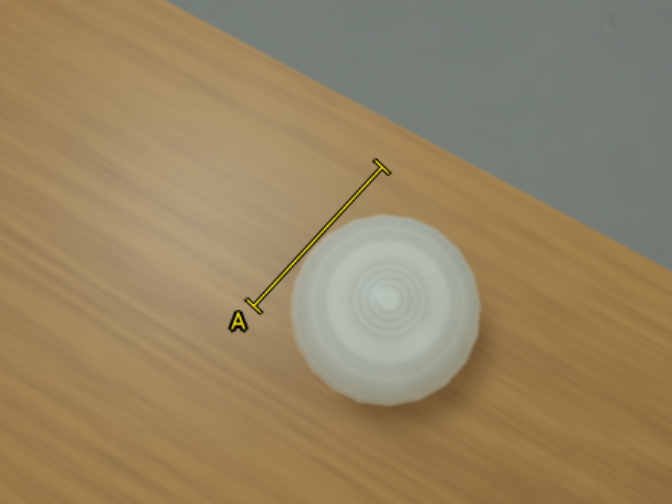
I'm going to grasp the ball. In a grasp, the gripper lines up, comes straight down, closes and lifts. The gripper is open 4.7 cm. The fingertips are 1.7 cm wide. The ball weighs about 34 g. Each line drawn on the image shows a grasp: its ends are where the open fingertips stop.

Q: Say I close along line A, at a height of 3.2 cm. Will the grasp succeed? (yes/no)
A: no
